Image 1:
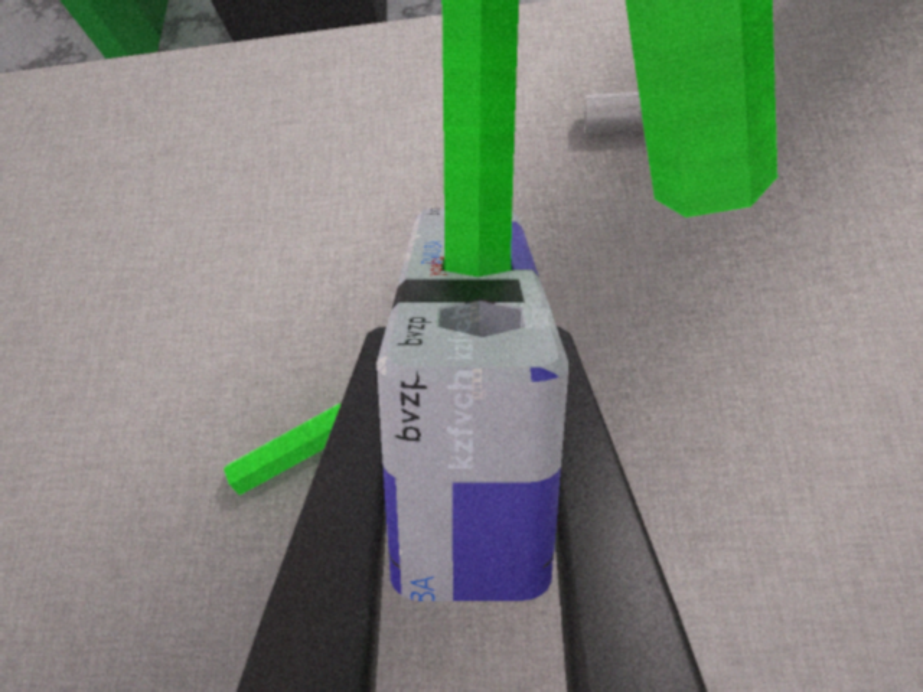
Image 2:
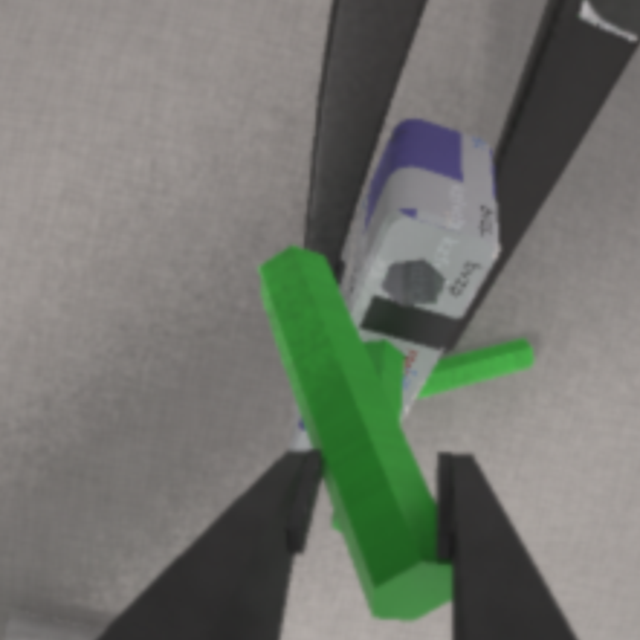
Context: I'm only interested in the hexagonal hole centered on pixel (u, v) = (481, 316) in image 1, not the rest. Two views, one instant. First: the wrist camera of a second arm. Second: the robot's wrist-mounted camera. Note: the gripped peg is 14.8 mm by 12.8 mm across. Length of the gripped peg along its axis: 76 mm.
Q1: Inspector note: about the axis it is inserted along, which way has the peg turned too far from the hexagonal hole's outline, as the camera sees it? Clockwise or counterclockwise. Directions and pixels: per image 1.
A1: counterclockwise
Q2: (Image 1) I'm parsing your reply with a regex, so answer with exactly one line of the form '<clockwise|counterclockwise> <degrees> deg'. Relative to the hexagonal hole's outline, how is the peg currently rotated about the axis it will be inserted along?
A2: counterclockwise 15 deg
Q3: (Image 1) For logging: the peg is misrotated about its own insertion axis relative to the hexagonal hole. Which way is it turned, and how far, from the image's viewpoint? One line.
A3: counterclockwise 15 degrees
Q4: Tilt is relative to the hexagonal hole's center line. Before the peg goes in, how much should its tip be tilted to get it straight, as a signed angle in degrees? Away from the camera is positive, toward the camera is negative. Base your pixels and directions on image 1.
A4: -14°
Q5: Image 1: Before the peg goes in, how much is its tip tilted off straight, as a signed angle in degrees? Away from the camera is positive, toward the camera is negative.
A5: +14°
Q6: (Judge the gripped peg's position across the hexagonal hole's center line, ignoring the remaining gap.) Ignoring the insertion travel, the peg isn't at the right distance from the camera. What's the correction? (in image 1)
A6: Move it farther from the camera.
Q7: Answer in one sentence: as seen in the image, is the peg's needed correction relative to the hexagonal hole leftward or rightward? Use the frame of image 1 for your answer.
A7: Its needed correction is leftward.
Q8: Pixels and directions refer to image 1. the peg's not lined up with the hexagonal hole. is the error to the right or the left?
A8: to the right
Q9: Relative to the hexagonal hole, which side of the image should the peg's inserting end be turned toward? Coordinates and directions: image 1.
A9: Left
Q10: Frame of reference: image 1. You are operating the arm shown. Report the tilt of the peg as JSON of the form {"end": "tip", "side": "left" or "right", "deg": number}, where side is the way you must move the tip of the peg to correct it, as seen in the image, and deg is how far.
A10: {"end": "tip", "side": "left", "deg": 15}
